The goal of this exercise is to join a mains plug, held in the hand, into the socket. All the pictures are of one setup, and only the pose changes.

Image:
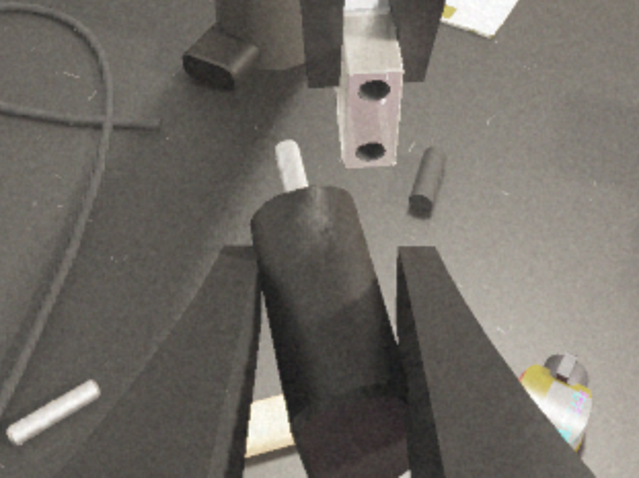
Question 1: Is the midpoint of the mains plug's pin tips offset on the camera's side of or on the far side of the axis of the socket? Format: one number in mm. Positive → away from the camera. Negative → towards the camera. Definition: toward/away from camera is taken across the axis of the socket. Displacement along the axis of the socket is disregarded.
5.0
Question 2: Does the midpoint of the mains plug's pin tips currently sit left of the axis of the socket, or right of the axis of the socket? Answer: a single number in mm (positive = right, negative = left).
-16.6
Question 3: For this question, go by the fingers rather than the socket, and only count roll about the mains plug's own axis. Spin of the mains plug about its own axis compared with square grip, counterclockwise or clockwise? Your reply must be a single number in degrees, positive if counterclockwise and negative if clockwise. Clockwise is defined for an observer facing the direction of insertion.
8
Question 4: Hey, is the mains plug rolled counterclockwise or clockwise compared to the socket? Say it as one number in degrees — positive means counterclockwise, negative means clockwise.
8

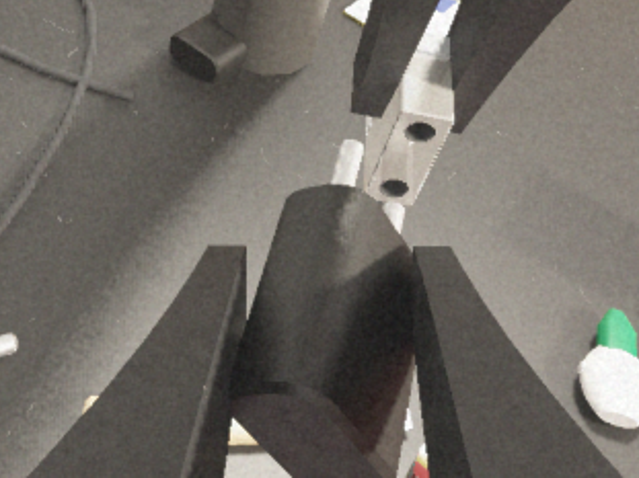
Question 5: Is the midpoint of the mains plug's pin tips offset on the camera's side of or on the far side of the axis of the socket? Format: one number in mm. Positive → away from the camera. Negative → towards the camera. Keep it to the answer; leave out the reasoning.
-2.4
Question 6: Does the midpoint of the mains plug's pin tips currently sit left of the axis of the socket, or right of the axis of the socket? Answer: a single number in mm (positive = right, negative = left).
-6.4
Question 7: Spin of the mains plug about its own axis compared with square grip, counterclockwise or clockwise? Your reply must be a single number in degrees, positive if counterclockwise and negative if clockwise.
28
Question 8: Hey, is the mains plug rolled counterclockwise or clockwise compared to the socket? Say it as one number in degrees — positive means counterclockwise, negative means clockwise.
41

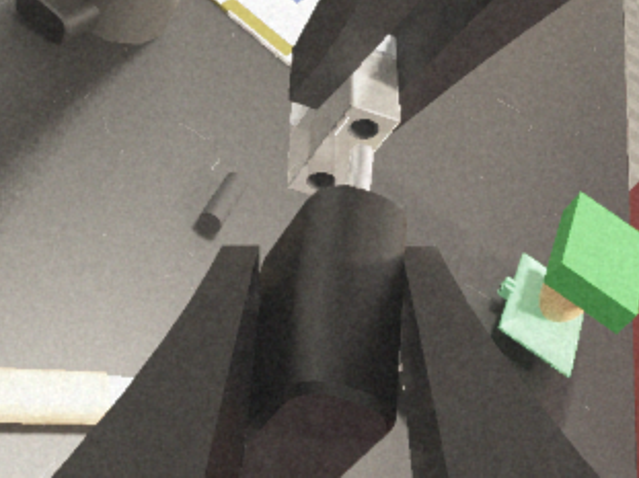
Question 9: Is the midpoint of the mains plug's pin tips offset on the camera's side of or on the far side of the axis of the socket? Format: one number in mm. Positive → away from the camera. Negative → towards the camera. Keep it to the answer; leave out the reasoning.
0.0
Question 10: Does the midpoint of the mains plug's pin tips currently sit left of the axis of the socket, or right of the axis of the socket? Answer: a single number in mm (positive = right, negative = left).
-0.2
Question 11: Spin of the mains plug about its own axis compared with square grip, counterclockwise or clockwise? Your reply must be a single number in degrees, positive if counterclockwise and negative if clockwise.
-25
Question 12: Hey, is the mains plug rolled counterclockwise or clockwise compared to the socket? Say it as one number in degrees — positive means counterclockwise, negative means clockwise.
2

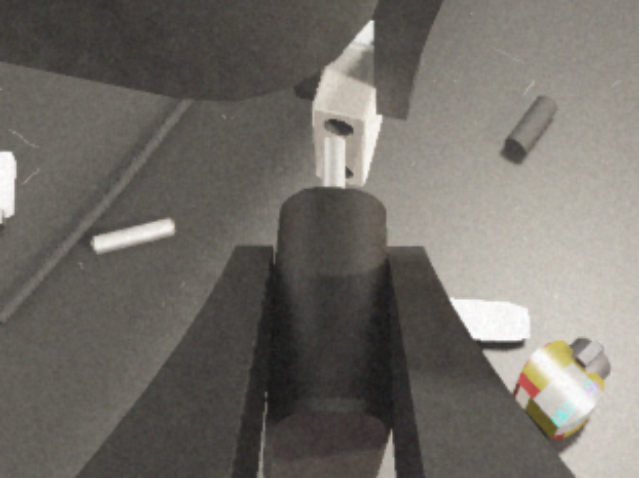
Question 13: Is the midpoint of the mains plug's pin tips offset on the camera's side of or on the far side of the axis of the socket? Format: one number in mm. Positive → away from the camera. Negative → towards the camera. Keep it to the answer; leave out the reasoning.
-6.3
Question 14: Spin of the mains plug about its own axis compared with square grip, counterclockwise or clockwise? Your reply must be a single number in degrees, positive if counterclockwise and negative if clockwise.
-5
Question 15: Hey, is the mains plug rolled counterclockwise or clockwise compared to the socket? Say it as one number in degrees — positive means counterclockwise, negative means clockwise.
-5

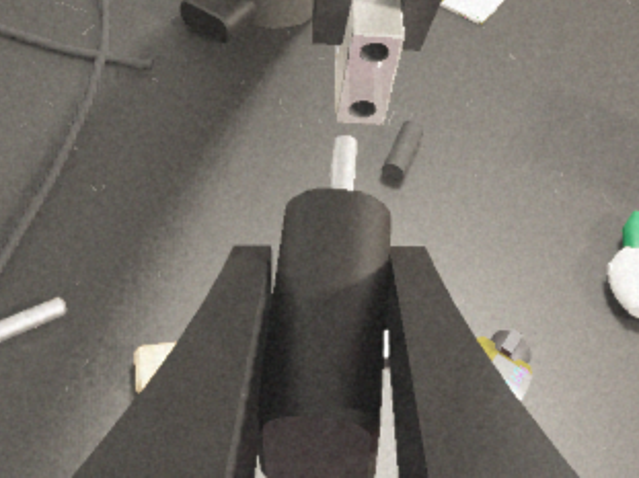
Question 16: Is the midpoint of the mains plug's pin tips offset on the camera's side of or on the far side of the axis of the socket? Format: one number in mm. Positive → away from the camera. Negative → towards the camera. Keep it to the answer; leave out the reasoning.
-1.7
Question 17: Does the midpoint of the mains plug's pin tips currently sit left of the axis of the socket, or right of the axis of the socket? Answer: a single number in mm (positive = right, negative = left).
-5.3
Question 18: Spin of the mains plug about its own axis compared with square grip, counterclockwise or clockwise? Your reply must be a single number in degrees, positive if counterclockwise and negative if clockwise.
0
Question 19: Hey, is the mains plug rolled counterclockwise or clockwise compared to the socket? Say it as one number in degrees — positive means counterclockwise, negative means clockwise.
6
